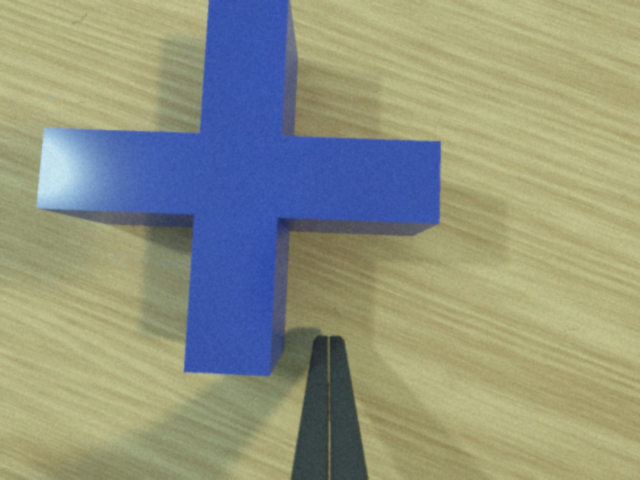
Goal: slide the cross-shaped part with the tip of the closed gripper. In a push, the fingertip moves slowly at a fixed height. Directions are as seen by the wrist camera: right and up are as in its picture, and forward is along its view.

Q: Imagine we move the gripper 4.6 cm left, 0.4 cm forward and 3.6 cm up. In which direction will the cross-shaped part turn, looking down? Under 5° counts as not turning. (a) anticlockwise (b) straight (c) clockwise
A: c

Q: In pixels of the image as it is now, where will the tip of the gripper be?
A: (163, 207)

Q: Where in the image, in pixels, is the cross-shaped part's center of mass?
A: (250, 188)

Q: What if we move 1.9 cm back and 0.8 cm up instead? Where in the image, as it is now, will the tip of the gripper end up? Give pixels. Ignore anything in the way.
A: (330, 324)

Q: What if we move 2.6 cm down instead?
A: (328, 438)
